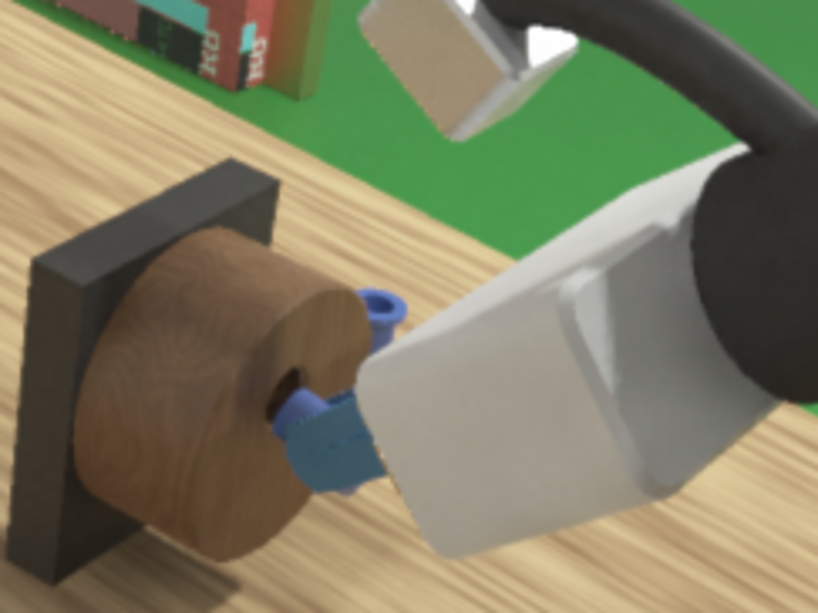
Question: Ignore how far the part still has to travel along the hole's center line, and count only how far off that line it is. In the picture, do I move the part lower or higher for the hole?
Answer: Move it higher in the picture.
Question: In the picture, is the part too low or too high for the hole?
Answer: It's too low in the picture.
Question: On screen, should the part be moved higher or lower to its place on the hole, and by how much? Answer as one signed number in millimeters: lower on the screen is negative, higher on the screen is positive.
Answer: +2.7 mm
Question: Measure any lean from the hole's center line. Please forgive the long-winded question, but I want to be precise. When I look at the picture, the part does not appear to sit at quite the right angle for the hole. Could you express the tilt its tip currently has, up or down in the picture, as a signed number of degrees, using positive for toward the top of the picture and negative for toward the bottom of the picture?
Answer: +8°
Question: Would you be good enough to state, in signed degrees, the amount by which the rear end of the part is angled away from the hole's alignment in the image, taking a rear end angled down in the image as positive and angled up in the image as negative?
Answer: +8°
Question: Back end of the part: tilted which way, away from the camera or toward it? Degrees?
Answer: Away from the camera, 6°
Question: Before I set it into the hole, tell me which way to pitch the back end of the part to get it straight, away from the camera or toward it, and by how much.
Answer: Toward the camera by 6°
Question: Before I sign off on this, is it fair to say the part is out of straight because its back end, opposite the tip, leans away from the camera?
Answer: Yes
